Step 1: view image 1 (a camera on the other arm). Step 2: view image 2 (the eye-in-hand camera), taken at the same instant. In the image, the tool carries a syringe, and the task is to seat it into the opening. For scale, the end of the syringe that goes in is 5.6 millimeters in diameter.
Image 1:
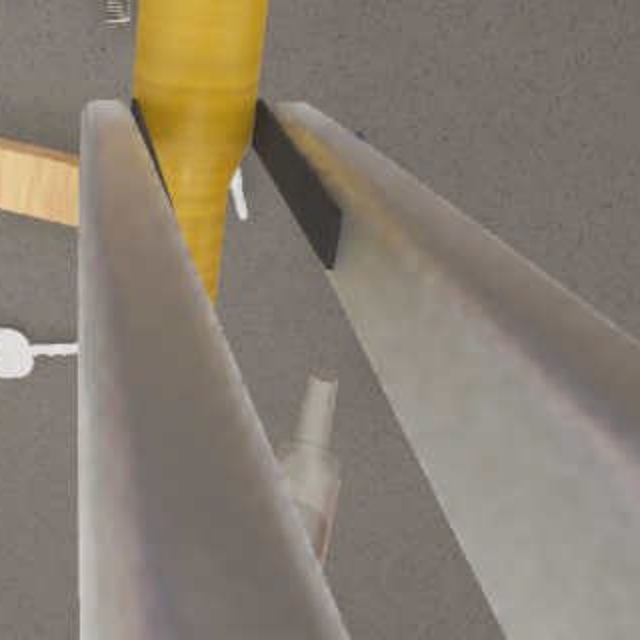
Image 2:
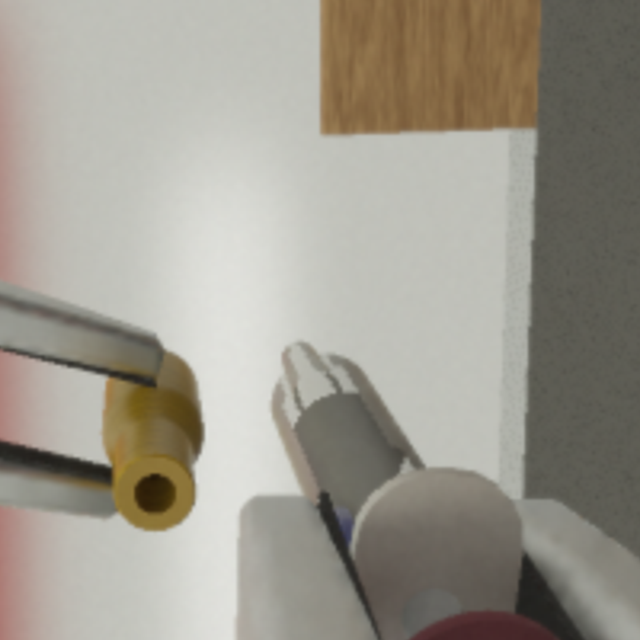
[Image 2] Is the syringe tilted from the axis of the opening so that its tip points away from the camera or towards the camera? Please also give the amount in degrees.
1 degree towards
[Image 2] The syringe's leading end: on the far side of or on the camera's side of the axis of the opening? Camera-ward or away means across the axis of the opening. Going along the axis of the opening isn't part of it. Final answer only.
Camera's side
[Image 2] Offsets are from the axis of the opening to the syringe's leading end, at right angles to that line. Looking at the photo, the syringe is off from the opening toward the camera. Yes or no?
Yes
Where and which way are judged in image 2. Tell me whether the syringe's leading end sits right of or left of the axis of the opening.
Right
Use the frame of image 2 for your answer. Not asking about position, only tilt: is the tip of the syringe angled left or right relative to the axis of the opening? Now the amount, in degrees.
2 degrees left
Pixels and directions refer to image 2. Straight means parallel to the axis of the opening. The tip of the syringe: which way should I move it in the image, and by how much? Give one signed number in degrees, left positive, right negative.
-2°
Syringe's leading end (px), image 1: (324,374)
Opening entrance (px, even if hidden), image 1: (174,300)
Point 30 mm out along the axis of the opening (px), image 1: (159,463)
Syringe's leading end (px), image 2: (299,358)
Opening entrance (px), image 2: (155,494)
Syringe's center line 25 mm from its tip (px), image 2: (330,420)
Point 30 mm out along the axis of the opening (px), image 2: (157,576)
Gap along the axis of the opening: 19.2 mm
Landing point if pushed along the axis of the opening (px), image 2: (284,323)
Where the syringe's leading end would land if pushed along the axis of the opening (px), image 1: (341,273)
